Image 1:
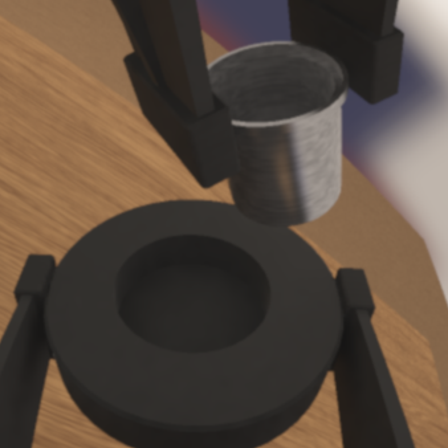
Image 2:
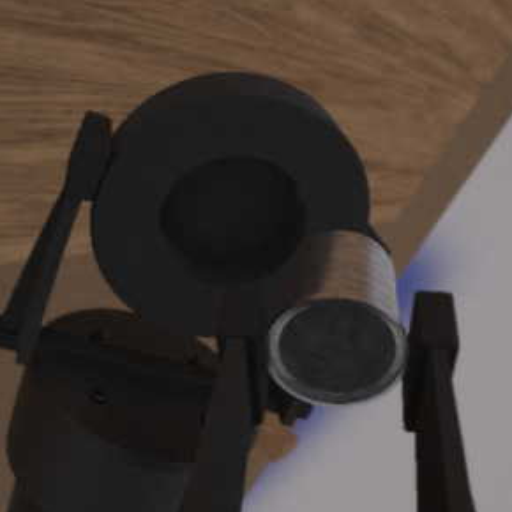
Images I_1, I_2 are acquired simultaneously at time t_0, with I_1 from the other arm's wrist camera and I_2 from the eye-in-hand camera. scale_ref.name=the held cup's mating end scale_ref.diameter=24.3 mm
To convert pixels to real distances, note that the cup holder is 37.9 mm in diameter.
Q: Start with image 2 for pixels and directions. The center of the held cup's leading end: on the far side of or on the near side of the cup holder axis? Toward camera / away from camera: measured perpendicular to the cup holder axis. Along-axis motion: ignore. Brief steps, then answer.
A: Image 2: leading end at (340, 276), cup holder at (233, 224)
Image 1: leading end at (285, 184), cup holder at (192, 287)
Let g be the gap along the axis, d the offset away from image 2's camera, and s the offset to the right in image 2
s ≈ 19.7 mm
In image 2 it looks 17.7 mm out along the axis: 0.51 g + 0.85 d - 0.1 s = 17.7
In image 1 it looks 23.3 mm out along the axis: 0.67 g - 0.53 d + 0.52 s = 23.3
Solving: g = 25.6 mm, d = 7.8 mm
Answer: Far side

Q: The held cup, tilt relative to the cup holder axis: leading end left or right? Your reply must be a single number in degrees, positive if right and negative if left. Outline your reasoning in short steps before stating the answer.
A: Leading end at (340, 276)
20 mm back along its center line: (337, 331)
If it were straight, that would be at (366, 330)
The difference has a component of 27.1 px left
At about 4.88 px/mm, that's 27.1 / 4.88 = 5.6 mm
Its tail end leans asin(5.6 / 20) = 16° that way, so its leading end points right
Answer: 16

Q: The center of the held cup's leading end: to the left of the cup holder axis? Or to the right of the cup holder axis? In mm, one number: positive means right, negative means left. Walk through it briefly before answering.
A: Leading end at (340, 276), cup holder at (233, 224)
Gap along the axis ≈ 25.5 mm
Pushed straight in, it lands at (314, 221)
Its miss has a component of 77.4 px right
Scale that way ≈ 3.94 px/mm
Offset = 77.4 / 3.94 = 19.6 mm
Answer: 19.6

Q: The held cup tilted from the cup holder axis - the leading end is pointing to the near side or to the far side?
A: Far side
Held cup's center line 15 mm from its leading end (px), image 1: (277, 131)
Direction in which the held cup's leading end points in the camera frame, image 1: [0.22, 0.53, 0.82]
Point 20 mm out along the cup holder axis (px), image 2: (245, 268)
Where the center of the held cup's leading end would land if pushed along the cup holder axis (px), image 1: (270, 266)
